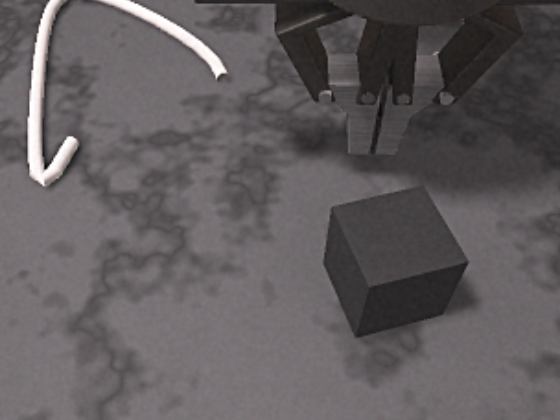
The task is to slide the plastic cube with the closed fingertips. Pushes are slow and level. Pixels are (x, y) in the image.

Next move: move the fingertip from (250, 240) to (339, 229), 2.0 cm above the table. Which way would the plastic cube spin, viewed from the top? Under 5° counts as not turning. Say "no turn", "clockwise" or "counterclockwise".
clockwise
